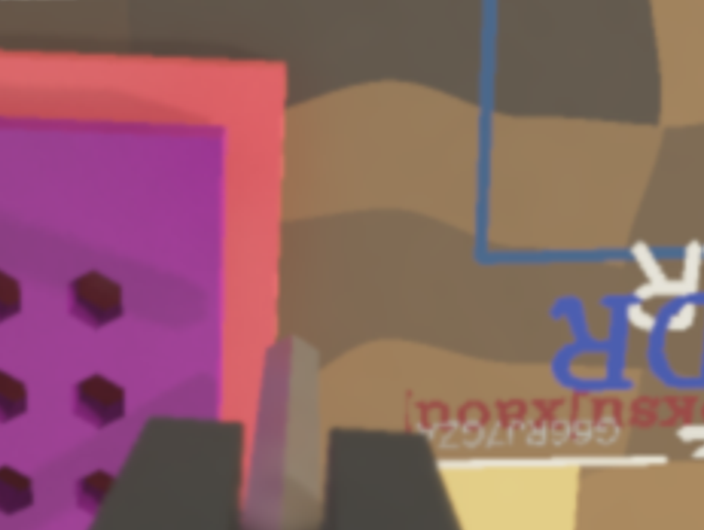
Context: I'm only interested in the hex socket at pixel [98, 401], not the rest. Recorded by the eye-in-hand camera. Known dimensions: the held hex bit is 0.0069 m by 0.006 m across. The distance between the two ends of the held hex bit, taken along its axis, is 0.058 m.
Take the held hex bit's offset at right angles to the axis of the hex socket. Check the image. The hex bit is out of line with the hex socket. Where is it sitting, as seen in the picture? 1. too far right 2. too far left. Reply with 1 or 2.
1
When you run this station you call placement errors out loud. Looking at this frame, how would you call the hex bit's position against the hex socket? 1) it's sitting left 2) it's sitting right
2
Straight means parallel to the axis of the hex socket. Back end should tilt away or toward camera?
away
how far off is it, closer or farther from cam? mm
closer, 15 mm
